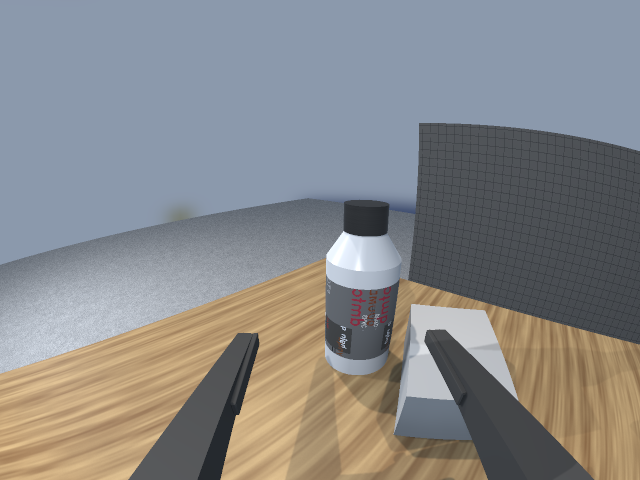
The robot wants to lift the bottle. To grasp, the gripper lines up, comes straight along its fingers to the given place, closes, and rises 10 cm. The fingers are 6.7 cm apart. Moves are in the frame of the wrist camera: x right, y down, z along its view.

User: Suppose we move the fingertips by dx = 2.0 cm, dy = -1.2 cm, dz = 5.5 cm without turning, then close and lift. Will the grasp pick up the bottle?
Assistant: No
